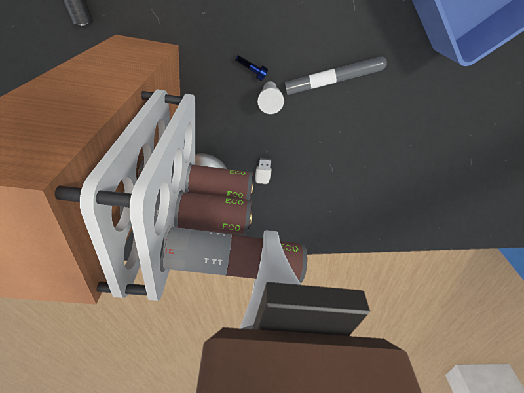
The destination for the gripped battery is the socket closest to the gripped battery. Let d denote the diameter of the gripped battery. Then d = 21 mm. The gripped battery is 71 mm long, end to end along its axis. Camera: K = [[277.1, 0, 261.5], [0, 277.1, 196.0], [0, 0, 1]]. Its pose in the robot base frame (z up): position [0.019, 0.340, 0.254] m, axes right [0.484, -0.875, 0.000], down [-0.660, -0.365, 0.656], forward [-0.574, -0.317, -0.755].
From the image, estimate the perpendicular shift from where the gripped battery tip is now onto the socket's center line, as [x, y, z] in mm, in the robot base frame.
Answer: [0.0, 0.0, 0.7]
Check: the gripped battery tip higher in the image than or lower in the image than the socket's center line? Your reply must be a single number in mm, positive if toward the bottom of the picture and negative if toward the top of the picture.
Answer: -1
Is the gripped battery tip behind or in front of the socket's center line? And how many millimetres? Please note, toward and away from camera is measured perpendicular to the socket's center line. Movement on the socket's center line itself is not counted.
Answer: Hard to tell from this view: somewhere between 8 mm in front and 2 mm behind. A closer look or another angle would help.
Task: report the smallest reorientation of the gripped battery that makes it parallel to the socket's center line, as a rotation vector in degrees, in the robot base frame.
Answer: [0, 0, 2]
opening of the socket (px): (166,248)
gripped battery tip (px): (168,247)
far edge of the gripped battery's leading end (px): (171,247)
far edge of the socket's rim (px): (171,248)
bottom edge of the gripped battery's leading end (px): (164,268)
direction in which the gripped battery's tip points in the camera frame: [-0.98, -0.15, -0.13]
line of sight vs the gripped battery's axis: 81°
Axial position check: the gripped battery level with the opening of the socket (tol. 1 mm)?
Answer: yes
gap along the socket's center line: 1 mm
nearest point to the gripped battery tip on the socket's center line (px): (167,248)
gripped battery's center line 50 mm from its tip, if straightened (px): (265,256)
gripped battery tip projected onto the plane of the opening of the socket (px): (167,247)
